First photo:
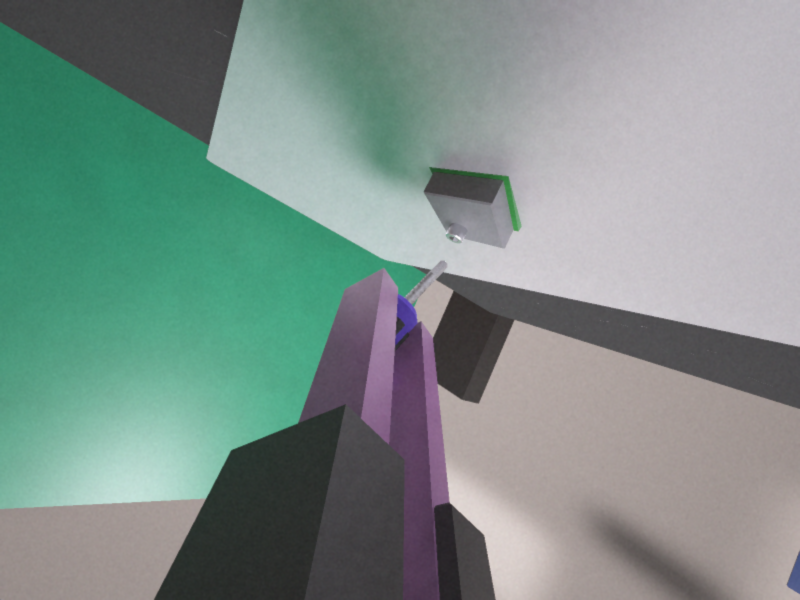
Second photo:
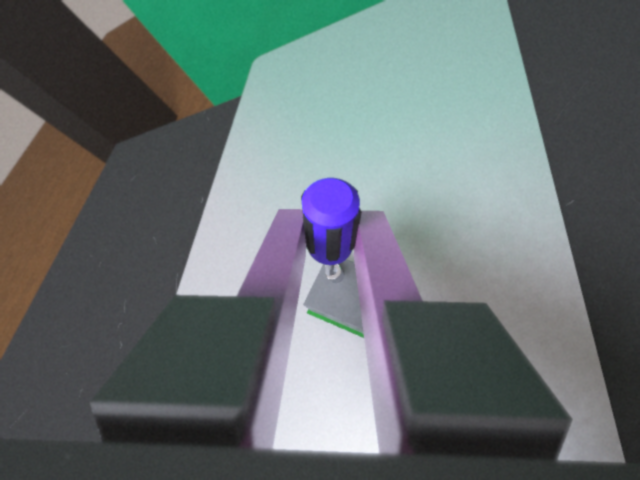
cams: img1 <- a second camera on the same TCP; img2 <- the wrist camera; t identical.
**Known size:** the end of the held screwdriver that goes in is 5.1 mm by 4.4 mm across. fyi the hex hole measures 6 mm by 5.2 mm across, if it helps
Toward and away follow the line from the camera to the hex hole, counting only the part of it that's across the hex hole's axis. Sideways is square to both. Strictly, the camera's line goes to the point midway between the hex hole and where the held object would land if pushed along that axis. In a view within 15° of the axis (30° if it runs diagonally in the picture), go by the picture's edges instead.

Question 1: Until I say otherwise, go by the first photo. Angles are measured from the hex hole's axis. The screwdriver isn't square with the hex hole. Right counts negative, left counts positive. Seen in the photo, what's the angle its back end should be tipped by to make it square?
-16°

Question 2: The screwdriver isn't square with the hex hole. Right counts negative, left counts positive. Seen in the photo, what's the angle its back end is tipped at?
16°

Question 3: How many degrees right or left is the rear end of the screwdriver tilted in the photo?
16° left.

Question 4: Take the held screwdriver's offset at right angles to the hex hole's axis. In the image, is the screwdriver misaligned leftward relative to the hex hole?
No

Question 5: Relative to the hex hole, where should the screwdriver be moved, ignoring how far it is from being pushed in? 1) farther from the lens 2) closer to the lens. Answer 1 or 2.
1

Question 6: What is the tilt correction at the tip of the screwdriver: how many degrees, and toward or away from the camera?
15° toward the camera

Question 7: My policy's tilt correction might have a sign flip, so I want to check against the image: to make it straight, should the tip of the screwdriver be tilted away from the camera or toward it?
The tip should be tilted toward the camera.
